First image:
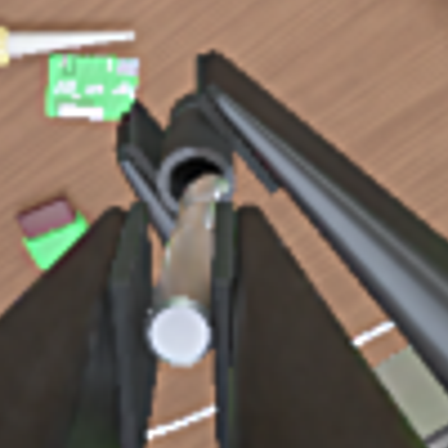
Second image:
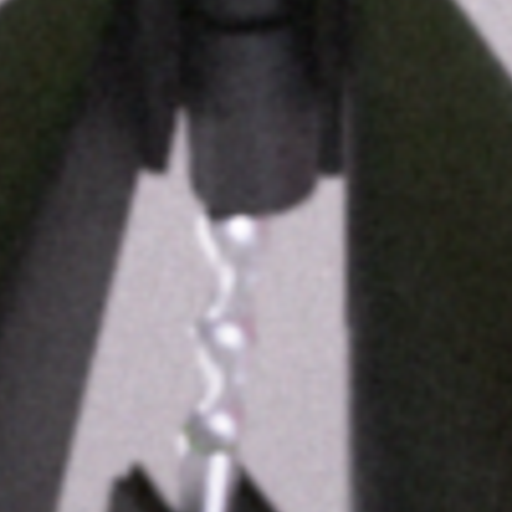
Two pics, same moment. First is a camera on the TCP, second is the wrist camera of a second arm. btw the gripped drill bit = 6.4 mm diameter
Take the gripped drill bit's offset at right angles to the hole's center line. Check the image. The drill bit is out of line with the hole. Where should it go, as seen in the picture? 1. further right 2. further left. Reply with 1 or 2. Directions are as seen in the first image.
2

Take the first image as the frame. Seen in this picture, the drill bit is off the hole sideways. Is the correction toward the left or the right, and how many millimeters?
Toward the left, 2 mm

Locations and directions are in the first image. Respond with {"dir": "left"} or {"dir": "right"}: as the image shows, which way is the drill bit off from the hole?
{"dir": "right"}

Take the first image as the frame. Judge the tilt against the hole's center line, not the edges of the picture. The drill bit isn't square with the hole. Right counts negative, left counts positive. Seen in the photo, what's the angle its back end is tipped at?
2°

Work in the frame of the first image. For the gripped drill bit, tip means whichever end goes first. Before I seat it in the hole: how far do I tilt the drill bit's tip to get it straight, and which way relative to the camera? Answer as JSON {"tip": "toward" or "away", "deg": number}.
{"tip": "toward", "deg": 12}
